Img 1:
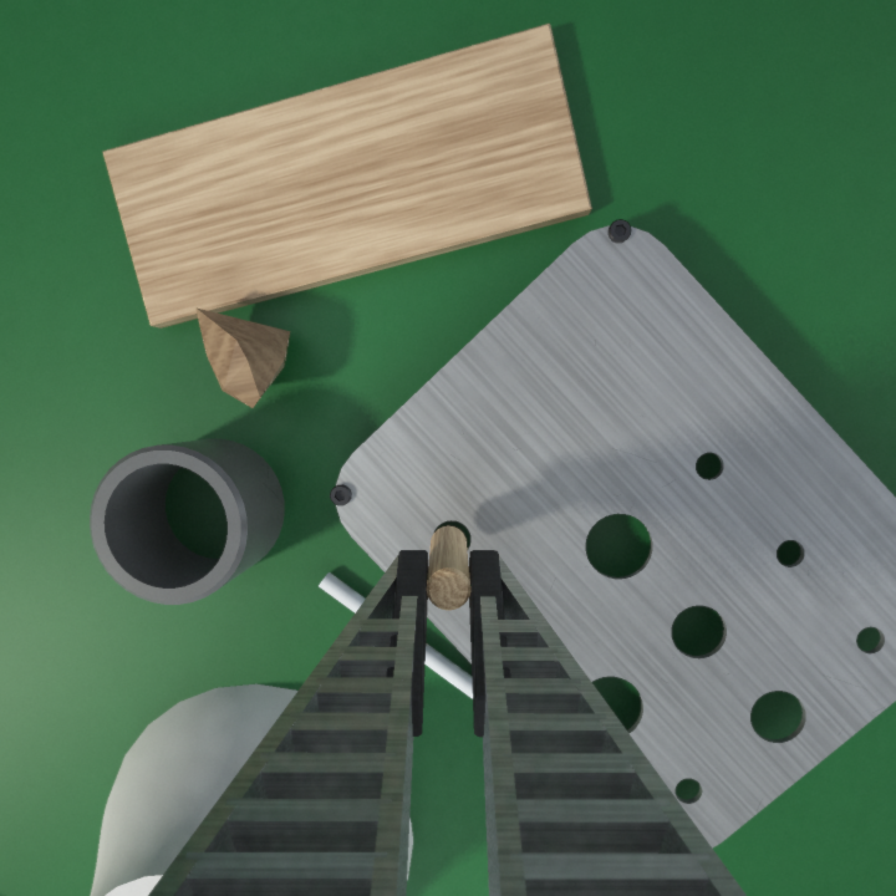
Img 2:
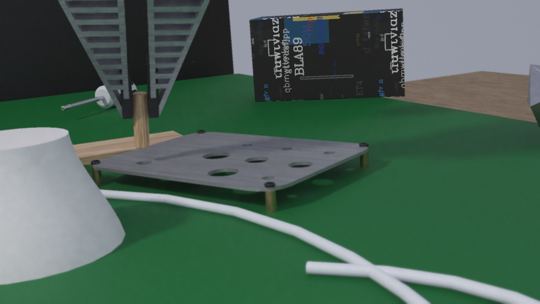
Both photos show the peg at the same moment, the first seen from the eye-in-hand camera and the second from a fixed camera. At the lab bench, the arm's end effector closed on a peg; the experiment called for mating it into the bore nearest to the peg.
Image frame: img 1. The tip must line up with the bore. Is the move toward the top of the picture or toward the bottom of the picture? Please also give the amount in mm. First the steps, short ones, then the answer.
Tip at (448, 542), bore at (451, 539)
Gap along the axis ≈ 8.8 mm
Pushed straight in, it lands at (450, 535)
Its miss has a component of 4.4 px toward the top of the picture
Scale that way ≈ 4.02 px/mm
Offset = 4.4 / 4.02 = 1.1 mm
Answer: 1.1 mm down
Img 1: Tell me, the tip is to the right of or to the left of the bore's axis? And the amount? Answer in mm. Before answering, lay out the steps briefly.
Tip at (448, 542), bore at (451, 539)
Gap along the axis ≈ 8.8 mm
Pushed straight in, it lands at (450, 535)
Its miss has a component of 1.3 px to the left
Scale that way ≈ 4.07 px/mm
Offset = 1.3 / 4.07 = 0.3 mm
Answer: 0.3 mm left
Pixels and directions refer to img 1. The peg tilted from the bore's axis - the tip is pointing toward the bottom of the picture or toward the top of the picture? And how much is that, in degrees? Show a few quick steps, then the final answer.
Tip at (448, 542)
30 mm back along its center line: (448, 588)
If it were straight, that would be at (439, 576)
The difference has a component of 12.0 px toward the bottom of the picture
At about 5.26 px/mm, that's 12.0 / 5.26 = 2.3 mm
Its rear end leans asin(2.3 / 30) = 4° that way, so its tip points toward the top of the picture
Answer: 4° up
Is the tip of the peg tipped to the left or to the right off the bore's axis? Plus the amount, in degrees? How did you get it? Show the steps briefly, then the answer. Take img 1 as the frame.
Tip at (448, 542)
30 mm back along its center line: (448, 588)
If it were straight, that would be at (439, 576)
The difference has a component of 9.2 px to the right
At about 5.35 px/mm, that's 9.2 / 5.35 = 1.7 mm
Its rear end leans asin(1.7 / 30) = 3° that way, so its tip points to the left
Answer: 3° left
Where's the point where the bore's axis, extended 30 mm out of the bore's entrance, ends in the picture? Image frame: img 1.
(444, 570)
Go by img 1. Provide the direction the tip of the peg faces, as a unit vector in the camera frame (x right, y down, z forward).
[-0.01, -0.16, 0.99]
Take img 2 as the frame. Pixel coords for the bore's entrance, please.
(144, 162)
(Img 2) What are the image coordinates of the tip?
(142, 147)
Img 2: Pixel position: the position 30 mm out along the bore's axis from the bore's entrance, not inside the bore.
(138, 109)
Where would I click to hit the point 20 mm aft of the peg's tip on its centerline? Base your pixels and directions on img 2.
(140, 112)
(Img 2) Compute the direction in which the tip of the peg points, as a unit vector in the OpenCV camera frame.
[-0.01, 0.96, 0.28]
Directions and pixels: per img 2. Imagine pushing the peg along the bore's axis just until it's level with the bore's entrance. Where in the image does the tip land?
(143, 162)
